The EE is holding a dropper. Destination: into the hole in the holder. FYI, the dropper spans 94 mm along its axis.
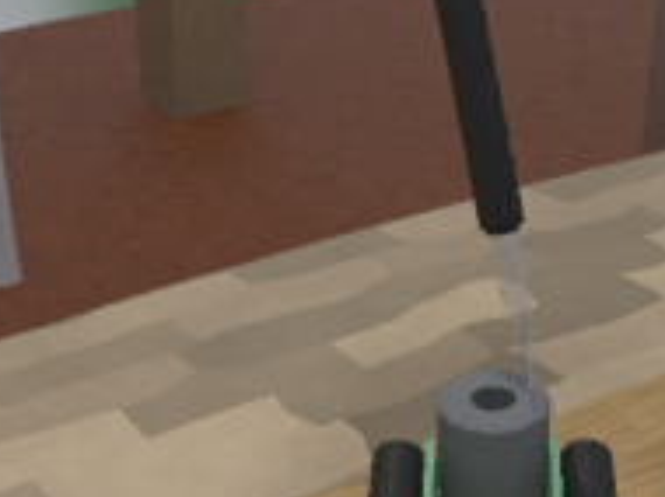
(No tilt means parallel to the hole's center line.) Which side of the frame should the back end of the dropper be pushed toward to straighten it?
Right
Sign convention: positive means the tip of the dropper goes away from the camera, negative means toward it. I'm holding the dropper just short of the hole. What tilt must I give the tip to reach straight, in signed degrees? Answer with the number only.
11
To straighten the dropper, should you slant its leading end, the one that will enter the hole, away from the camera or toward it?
away
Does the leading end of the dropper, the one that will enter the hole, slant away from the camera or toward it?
toward
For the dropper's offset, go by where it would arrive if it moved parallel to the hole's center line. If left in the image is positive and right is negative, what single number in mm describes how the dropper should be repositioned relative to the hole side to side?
+5.3 mm
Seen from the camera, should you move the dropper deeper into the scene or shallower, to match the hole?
Shallower
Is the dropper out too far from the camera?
Yes
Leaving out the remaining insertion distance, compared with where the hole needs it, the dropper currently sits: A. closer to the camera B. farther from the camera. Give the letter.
B
